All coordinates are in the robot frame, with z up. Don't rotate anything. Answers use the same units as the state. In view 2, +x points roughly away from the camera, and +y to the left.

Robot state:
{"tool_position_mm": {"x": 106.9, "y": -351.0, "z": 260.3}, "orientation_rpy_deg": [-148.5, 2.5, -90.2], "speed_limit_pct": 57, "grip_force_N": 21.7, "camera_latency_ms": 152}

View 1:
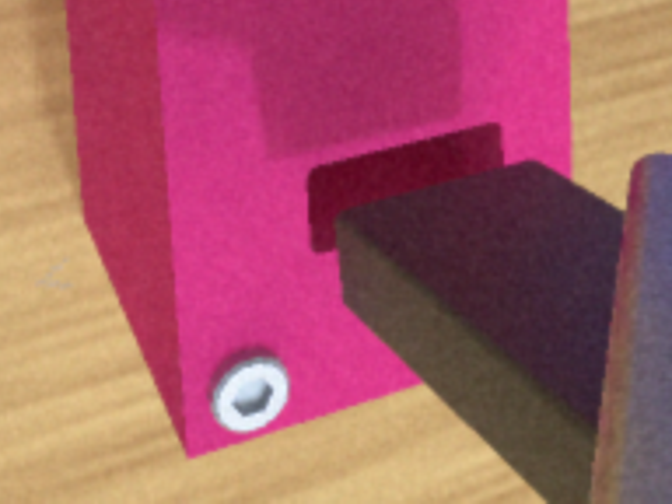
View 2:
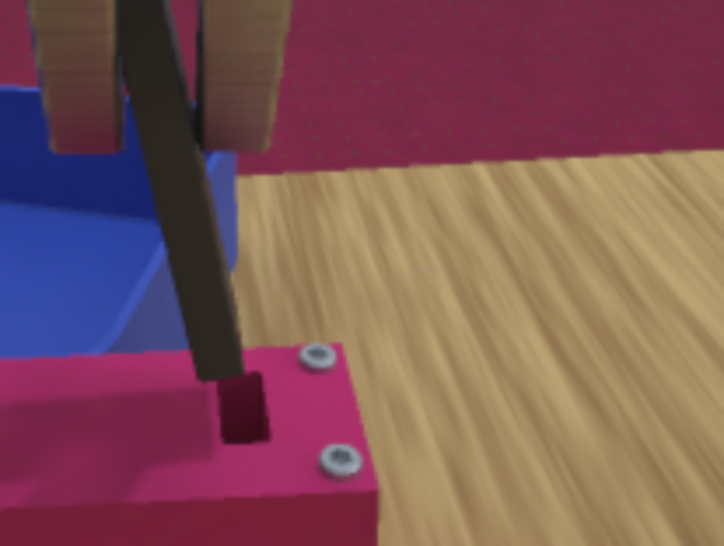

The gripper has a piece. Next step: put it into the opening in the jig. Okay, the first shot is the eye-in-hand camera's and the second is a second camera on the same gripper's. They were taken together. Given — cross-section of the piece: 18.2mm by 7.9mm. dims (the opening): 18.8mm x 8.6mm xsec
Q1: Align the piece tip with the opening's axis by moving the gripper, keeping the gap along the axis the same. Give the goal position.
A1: {"x": 109.5, "y": -354.9, "z": 260.3}
